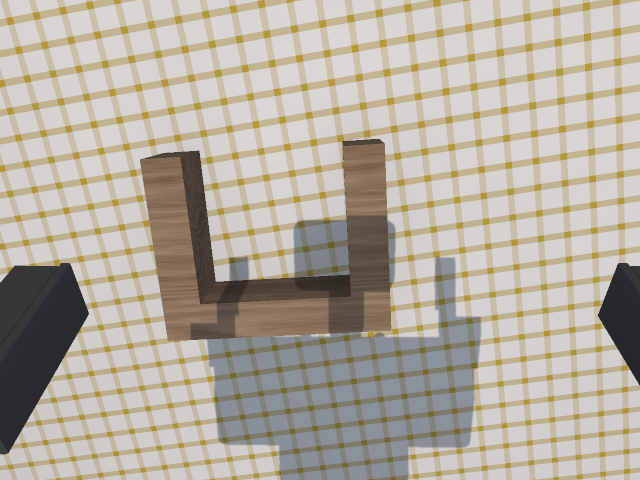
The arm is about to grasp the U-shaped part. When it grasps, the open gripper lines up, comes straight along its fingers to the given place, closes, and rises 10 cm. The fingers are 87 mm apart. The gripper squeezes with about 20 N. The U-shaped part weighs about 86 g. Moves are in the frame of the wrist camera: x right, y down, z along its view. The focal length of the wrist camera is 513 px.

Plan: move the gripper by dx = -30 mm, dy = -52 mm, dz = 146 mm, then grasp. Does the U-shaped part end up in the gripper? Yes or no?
No
